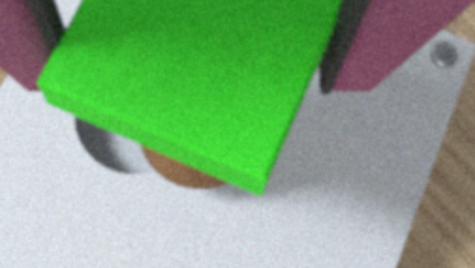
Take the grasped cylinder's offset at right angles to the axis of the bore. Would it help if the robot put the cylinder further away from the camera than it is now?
Yes
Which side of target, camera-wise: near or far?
Near.
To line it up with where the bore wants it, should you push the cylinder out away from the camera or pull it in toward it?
Push out
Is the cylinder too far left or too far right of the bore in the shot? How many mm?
Right, 12 mm
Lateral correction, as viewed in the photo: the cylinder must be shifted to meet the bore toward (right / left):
Left
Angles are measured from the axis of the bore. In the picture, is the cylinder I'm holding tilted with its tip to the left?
No
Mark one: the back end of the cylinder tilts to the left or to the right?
left
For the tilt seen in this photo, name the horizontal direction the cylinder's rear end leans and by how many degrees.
Left, 6°
